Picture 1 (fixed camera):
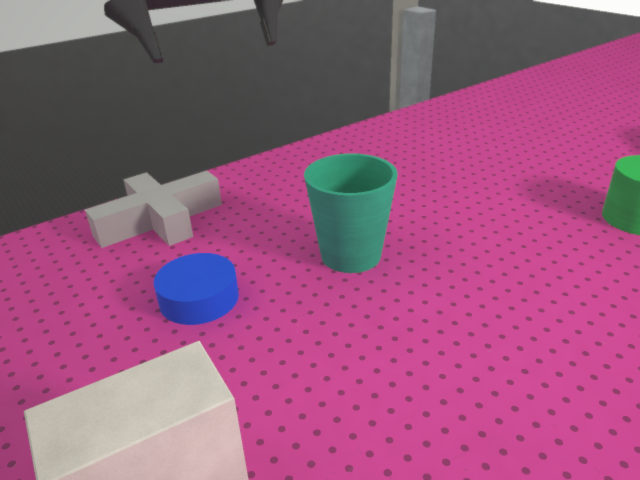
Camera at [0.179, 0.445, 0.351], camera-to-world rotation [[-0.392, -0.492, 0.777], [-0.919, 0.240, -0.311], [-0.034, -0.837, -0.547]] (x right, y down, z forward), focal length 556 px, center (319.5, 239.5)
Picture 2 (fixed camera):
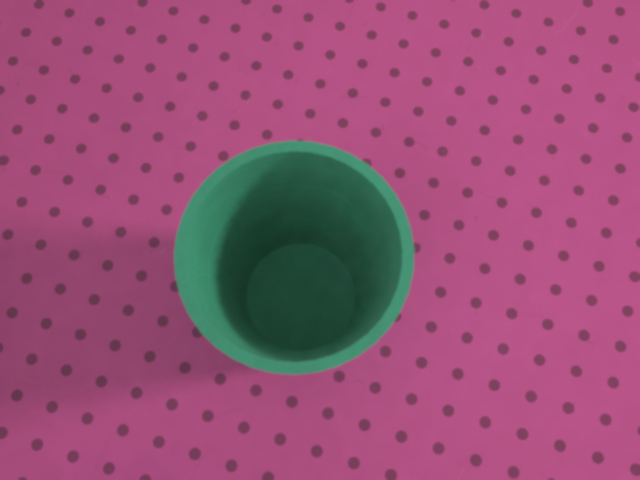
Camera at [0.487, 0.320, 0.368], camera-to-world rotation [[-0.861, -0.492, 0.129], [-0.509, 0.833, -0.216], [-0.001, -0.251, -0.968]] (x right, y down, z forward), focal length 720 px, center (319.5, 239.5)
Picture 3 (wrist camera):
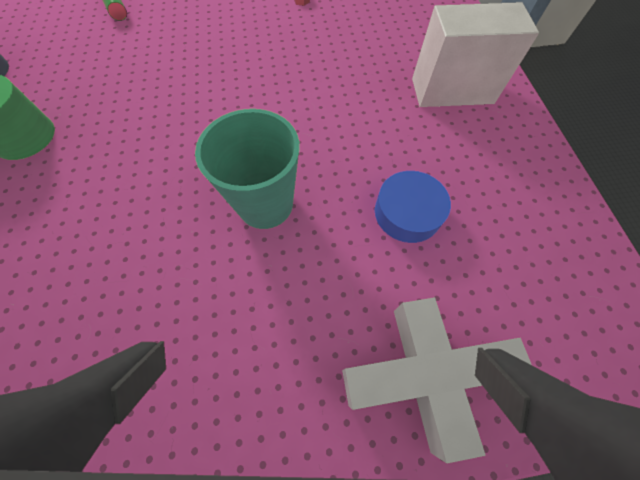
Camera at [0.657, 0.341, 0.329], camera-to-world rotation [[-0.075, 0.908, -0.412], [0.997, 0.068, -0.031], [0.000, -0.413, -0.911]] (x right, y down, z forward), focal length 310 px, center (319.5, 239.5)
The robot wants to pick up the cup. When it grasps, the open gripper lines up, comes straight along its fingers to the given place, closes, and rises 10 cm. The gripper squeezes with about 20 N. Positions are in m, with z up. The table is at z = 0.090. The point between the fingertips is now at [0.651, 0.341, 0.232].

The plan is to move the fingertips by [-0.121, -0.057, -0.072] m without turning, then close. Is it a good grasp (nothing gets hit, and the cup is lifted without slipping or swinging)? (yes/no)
yes

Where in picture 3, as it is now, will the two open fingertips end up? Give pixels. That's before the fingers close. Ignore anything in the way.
[180, 165] and [315, 167]

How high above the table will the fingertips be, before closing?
0.070 m

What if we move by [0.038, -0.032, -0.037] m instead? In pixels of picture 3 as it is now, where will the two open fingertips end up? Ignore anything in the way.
[93, 469] and [349, 475]

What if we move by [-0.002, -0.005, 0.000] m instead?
[151, 347] and [458, 353]

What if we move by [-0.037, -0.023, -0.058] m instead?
[192, 283] and [368, 287]
